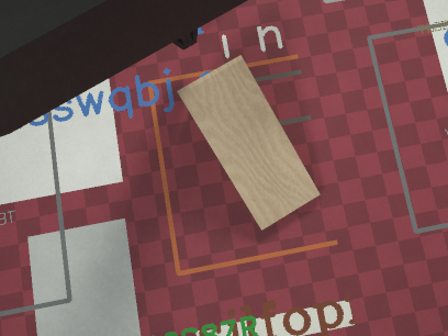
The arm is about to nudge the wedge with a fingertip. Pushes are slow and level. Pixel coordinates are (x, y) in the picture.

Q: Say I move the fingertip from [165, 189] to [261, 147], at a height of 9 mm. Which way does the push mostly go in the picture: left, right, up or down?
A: right

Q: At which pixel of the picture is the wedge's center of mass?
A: [242, 131]

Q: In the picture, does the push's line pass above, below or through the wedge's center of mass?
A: Below it

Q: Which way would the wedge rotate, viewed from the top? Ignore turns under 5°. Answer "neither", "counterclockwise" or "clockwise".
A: counterclockwise
